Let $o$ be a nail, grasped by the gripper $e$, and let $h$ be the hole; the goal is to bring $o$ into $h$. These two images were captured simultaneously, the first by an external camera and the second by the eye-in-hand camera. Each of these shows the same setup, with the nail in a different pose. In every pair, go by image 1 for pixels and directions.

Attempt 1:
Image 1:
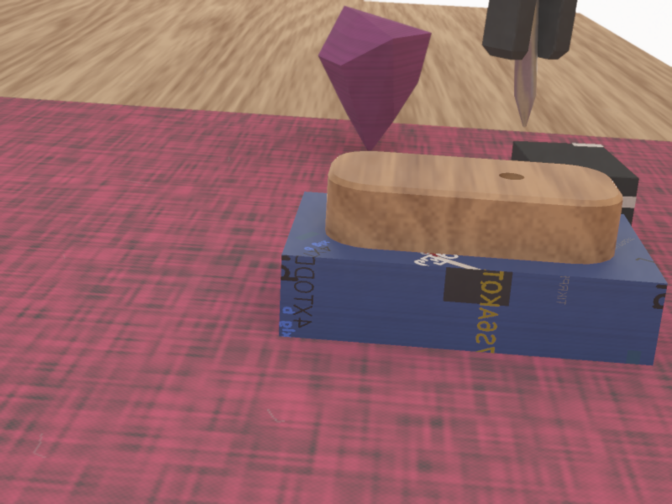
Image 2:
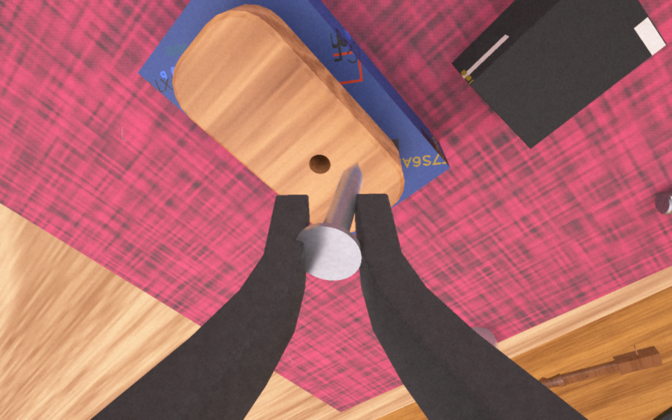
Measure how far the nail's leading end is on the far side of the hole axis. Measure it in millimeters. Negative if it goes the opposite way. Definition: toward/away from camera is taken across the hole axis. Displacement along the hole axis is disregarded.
10.5

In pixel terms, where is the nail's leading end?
[524, 126]

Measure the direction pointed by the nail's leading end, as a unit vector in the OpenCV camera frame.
[0.06, 0.90, 0.42]

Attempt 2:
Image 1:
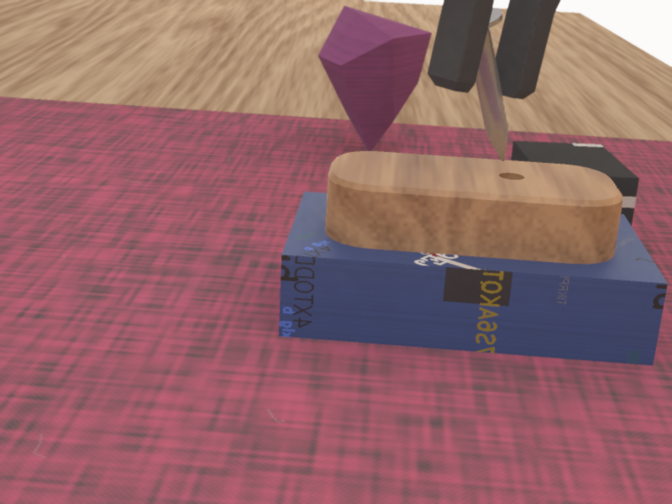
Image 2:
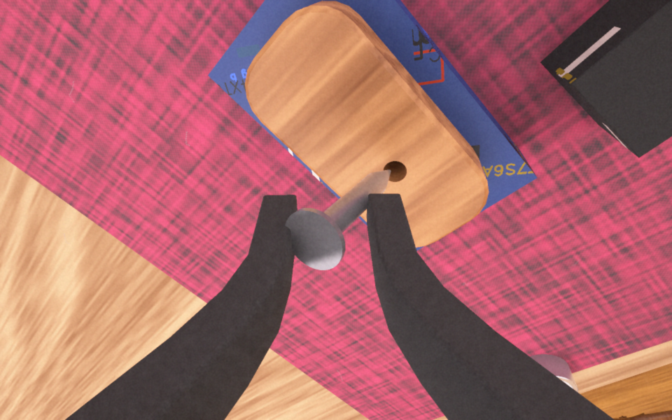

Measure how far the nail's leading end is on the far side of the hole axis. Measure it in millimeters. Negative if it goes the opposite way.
0.0

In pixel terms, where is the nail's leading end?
[503, 160]

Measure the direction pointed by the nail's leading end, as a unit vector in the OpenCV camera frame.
[0.26, 0.83, 0.50]

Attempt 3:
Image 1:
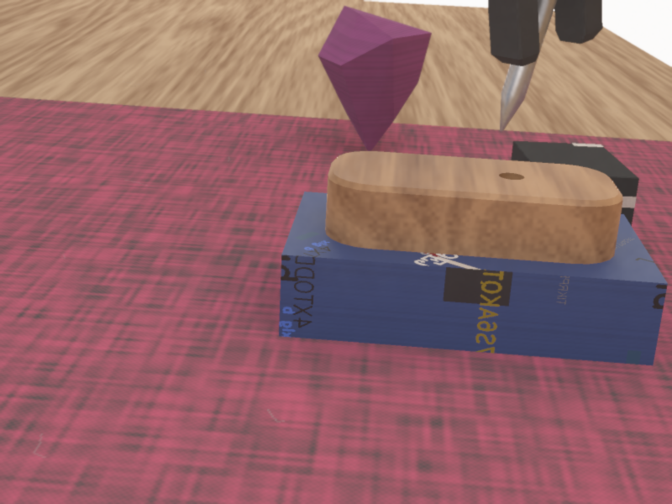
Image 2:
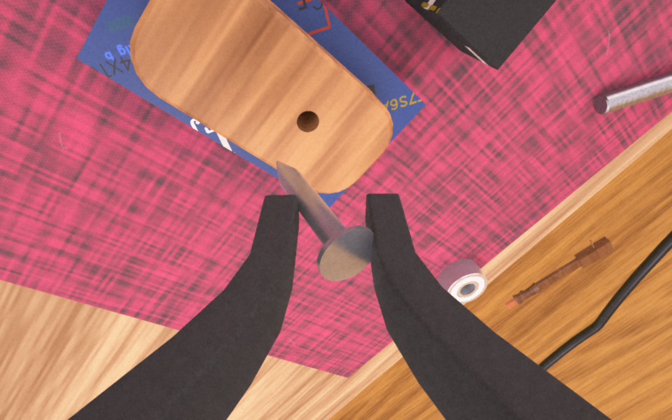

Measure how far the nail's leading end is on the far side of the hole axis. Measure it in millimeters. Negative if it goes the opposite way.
-9.1

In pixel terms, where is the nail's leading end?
[501, 131]

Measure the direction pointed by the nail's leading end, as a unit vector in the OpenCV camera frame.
[-0.28, 0.94, 0.21]

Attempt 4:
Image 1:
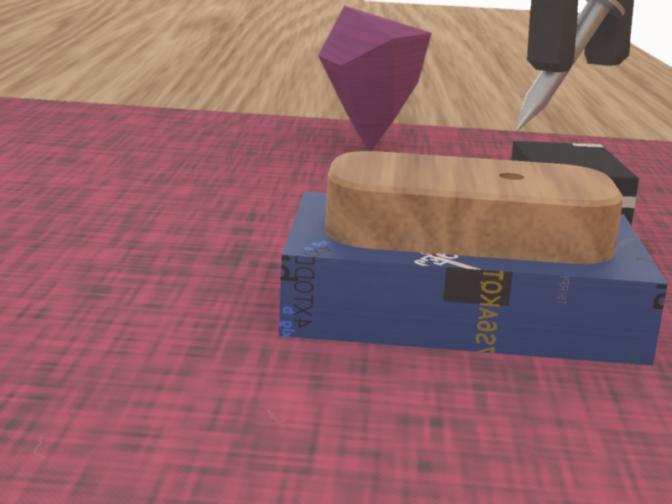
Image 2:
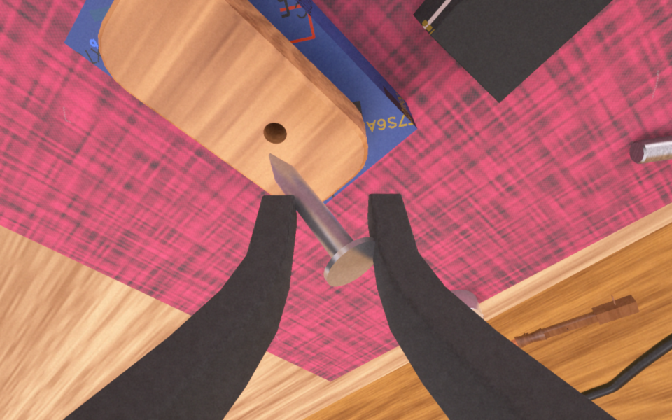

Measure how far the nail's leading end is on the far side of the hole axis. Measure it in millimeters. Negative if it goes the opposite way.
0.1

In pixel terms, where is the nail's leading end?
[516, 130]

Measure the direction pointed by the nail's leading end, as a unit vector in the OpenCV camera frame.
[-0.54, 0.84, 0.08]

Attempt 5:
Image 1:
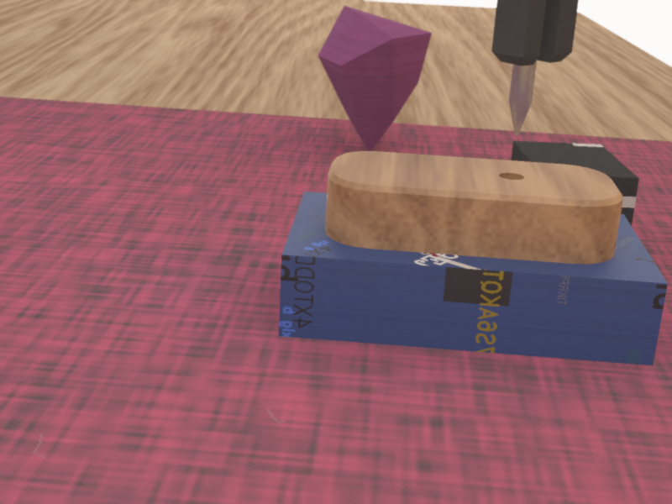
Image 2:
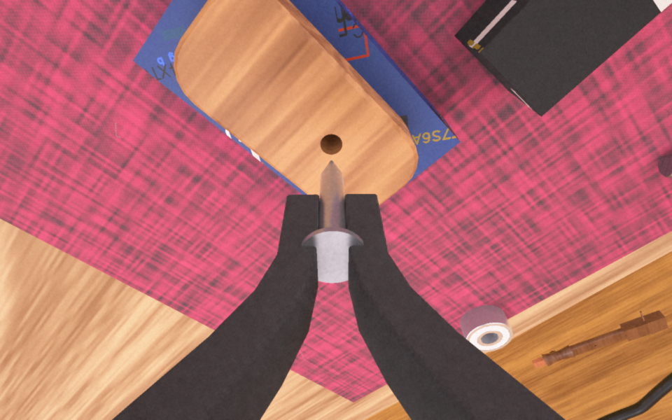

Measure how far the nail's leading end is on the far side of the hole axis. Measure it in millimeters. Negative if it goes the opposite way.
0.0

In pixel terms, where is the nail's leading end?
[516, 134]

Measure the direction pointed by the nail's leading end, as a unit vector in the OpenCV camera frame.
[-0.05, 0.94, 0.35]
